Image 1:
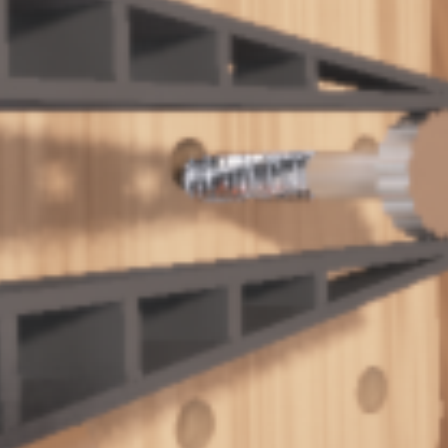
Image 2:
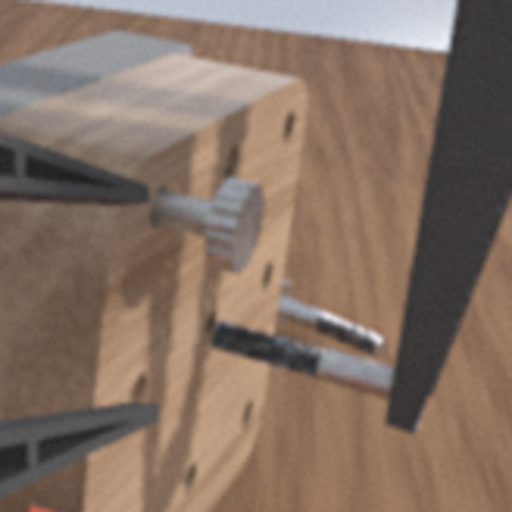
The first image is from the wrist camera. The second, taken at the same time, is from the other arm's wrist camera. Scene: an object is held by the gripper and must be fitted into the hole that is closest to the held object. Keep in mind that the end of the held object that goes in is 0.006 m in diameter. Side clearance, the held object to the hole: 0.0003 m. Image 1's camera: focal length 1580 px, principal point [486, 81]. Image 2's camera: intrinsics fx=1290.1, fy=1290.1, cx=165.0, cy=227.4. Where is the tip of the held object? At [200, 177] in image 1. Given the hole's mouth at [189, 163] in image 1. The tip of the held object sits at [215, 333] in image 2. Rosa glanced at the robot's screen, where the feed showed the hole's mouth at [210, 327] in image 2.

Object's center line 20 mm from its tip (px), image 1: [317, 175]
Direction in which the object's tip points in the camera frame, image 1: [-0.79, 0.05, 0.61]
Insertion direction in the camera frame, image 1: [-0.79, 0.05, 0.62]
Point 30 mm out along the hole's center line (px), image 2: [363, 369]
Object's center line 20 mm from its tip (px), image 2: [317, 363]
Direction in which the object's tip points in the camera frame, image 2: [-0.91, -0.24, 0.34]
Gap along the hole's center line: 1.9 mm
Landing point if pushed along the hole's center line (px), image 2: [206, 331]
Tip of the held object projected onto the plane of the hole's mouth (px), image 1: [190, 177]
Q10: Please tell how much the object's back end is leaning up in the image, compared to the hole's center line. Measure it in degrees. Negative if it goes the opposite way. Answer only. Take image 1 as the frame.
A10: 0
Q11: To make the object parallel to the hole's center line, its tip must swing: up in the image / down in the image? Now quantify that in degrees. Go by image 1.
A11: 0°
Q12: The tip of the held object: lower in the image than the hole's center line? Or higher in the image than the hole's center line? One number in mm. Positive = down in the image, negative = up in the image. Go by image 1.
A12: 1.8
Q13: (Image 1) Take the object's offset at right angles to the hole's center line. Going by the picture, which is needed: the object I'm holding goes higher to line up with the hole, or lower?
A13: higher
